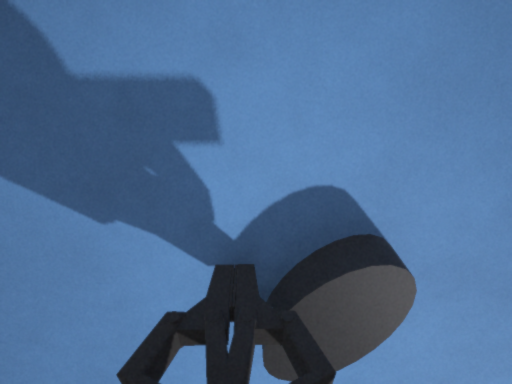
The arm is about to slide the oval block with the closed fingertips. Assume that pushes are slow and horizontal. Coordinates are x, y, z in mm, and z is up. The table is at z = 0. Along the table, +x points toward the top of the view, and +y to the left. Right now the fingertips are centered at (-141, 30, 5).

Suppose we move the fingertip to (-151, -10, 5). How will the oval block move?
It slides, and turns clockwise by about 25° (seen from above).

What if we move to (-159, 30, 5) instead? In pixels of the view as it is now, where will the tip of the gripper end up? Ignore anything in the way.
(236, 299)

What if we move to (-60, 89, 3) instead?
(52, 91)

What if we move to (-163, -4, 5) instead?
(303, 303)
